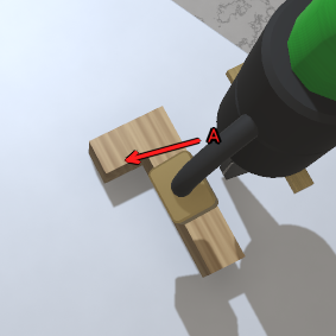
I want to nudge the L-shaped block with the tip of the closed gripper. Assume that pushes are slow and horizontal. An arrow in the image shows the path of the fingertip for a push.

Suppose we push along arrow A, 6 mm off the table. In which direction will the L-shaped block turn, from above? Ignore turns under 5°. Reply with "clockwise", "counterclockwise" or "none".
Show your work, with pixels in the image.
The push goes from (198, 140) to (128, 159).
In the image, it goes mostly left.
The center of mass is at (168, 184).
The push's line passes above the center of mass.
Pushing left, above the center of mass, turns it counterclockwise.
Answer: counterclockwise
